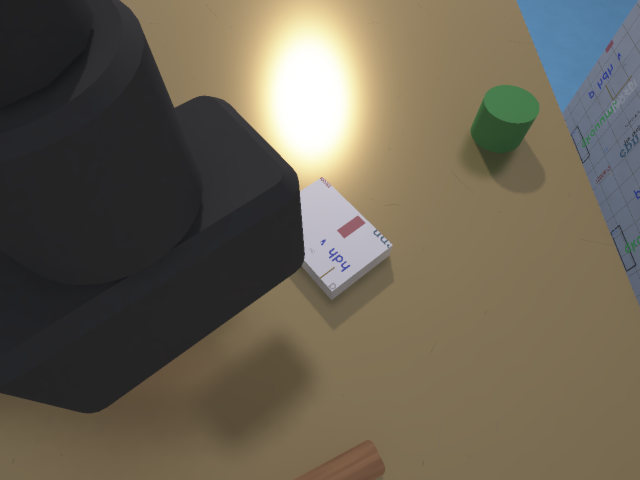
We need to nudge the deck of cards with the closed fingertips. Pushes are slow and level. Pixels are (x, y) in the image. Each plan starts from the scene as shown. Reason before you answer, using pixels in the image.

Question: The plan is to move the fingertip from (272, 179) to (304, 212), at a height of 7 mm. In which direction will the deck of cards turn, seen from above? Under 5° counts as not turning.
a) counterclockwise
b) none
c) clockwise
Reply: Center of mass: (326, 234)
The line of the push goes through the center of mass.
That leaves almost no lever to turn it.
Answer: b

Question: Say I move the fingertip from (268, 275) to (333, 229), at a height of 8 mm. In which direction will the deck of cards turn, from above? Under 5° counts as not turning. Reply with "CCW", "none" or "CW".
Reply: Center of mass: (326, 234)
The line of the push goes through the center of mass.
That leaves almost no lever to turn it.
Answer: none

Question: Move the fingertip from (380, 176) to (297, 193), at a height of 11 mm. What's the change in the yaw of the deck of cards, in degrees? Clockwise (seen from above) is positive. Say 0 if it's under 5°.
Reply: Center of mass: (326, 234)
Looking along the push, its line passes 43 mm right of the center of mass.
Pushing on the right turns it counterclockwise.
Answer: -33

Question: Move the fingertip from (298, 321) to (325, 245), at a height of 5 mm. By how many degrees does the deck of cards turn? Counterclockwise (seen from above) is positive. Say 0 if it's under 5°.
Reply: Center of mass: (326, 234)
Looking along the push, its line passes 1 mm right of the center of mass.
The fingertip meets that side 34° from head-on, so it slides along it, and the force ends up right of the center of mass.
That turns it counterclockwise.
Answer: 14

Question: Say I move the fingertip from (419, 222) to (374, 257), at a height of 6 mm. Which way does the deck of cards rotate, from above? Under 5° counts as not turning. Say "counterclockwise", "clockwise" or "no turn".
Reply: Center of mass: (326, 234)
Looking along the push, its line passes 37 mm left of the center of mass.
Pushing on the left turns it clockwise.
Answer: clockwise

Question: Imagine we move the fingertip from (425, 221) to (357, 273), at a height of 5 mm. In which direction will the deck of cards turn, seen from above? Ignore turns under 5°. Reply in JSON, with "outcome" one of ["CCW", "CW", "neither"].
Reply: Center of mass: (326, 234)
Looking along the push, its line passes 38 mm left of the center of mass.
Pushing on the left turns it clockwise.
Answer: {"outcome": "CW"}
